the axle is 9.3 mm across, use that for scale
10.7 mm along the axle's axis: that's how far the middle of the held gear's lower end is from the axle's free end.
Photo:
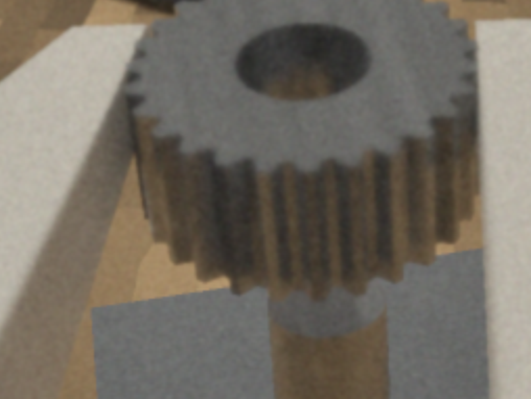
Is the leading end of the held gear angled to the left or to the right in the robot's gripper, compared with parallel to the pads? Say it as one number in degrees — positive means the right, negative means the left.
0

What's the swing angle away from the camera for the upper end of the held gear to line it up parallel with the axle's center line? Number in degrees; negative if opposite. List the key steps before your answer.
If it were straight, the held gear would be seen about 59° from end-on
It's seen about 51° from end-on
Its upper end leans 59 - 51 = 8° nearer to the camera, so its leading end points further from the camera
Answer: 8
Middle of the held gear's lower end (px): (312, 184)
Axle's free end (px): (327, 300)
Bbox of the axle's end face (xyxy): [267, 267, 386, 336]
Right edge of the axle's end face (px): (386, 296)
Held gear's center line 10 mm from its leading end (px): (304, 76)
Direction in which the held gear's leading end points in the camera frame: [0.01, 0.83, 0.56]
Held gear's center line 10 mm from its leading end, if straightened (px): (305, 65)
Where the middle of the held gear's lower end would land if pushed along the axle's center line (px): (319, 302)
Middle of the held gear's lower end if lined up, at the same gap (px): (320, 183)
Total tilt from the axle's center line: 8 deg
